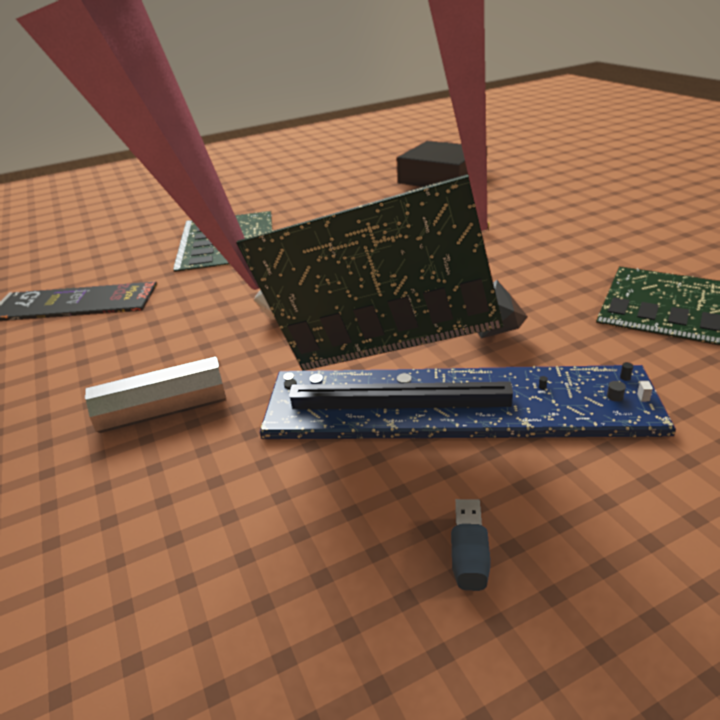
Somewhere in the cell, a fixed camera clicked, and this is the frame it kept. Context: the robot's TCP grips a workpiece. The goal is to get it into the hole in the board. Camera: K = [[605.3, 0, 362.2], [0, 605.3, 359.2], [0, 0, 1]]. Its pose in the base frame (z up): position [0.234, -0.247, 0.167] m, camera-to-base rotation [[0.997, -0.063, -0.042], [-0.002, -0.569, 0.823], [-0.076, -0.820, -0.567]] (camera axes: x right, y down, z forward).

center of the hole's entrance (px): [399, 389]
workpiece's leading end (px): [398, 349]
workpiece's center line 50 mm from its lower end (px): [360, 246]
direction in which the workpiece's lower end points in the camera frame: [0.32, 0.74, 0.60]
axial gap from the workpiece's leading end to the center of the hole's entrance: 15.3 mm
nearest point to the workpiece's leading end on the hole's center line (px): [397, 358]
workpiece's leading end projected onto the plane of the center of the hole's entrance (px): [400, 379]
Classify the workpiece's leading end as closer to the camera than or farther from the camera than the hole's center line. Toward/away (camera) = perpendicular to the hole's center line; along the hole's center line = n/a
farther
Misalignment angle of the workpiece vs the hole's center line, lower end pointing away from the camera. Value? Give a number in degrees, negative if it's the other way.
5
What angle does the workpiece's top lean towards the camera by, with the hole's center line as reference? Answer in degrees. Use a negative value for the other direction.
5
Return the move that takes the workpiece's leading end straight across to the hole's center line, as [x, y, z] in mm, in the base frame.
[-0.8, -6.9, 0.0]
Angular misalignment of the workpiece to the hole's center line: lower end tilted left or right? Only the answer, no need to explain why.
right
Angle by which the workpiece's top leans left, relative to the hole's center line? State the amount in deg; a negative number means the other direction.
14
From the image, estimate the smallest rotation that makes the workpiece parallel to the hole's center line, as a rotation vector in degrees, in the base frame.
[-4, 14, 0]
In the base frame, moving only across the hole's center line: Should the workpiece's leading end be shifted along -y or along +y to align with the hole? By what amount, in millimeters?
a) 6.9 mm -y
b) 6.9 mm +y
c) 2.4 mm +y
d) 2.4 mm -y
a
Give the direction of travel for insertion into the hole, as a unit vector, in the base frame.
[0.00, 0.00, -1.00]
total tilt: 15°
